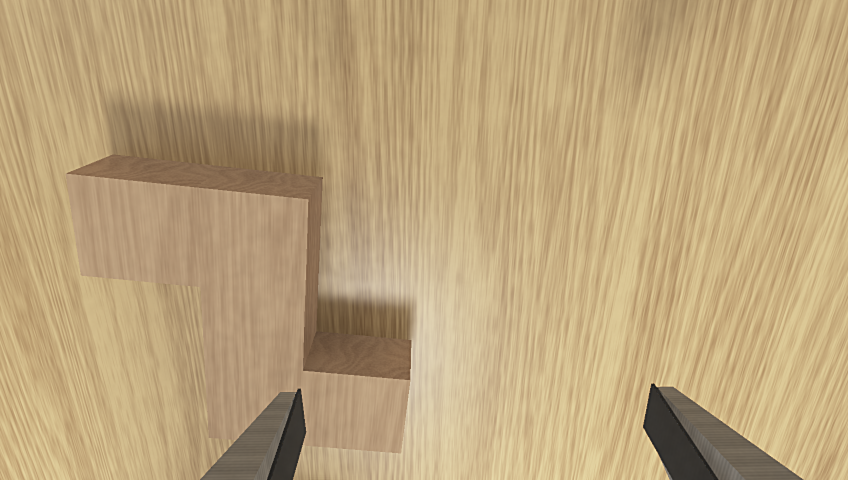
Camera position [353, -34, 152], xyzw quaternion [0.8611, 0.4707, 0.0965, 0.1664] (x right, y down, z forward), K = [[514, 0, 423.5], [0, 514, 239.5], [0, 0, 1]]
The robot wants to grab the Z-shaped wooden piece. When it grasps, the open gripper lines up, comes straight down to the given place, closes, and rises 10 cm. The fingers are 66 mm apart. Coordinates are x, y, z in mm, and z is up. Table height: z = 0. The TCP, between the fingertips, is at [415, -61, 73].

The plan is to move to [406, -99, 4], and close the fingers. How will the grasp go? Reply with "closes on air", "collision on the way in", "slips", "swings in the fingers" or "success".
collision on the way in

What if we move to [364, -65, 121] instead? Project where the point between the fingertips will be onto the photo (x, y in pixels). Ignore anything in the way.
[146, 404]

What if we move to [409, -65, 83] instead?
[443, 430]
